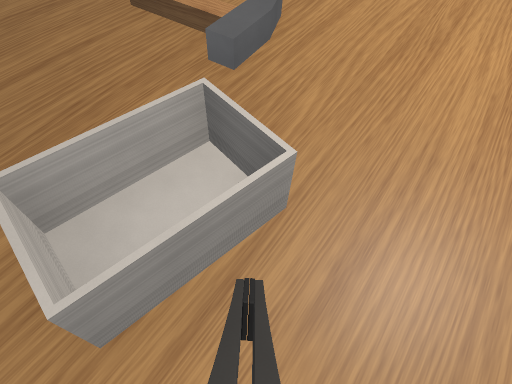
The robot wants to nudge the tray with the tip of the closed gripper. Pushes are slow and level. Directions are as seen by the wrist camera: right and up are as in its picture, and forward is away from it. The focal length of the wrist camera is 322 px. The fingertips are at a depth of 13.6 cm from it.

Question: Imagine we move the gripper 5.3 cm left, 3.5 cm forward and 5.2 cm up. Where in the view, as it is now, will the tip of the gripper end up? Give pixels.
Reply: [151, 176]

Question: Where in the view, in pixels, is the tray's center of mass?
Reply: [160, 202]

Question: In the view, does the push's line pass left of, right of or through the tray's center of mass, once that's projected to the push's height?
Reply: Through it

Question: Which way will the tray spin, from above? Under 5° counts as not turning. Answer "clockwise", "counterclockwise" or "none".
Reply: none
